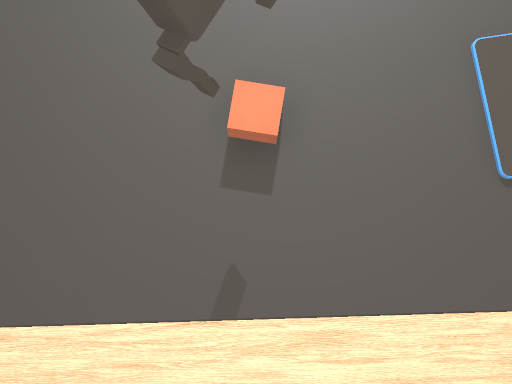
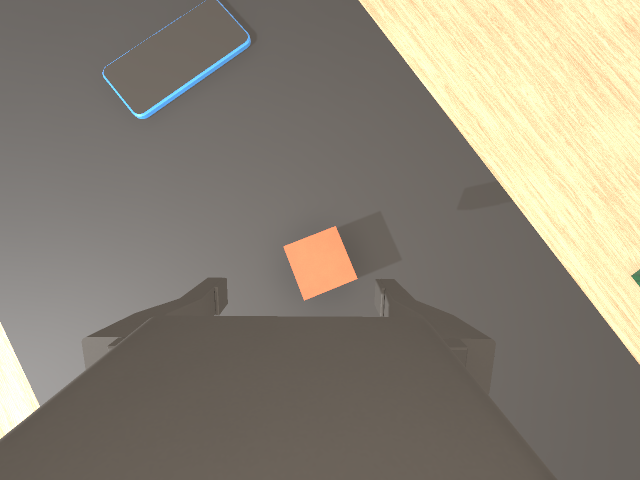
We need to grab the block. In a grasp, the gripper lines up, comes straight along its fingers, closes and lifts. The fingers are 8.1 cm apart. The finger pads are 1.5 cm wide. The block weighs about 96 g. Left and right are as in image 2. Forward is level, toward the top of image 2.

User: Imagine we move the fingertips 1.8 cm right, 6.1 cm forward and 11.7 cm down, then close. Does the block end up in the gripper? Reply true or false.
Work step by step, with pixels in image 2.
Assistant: Open fingertips: (284, 226) and (367, 227)
Their height above the table: 2.7 cm
Way in: clear.
The fingers overlap it by 1.5 cm from their tips.
They meet a corner or a slope.
That's too steep for friction to hold.
Answer: false

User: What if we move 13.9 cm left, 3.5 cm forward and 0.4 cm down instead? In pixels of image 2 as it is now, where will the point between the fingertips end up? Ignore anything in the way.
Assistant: (60, 228)
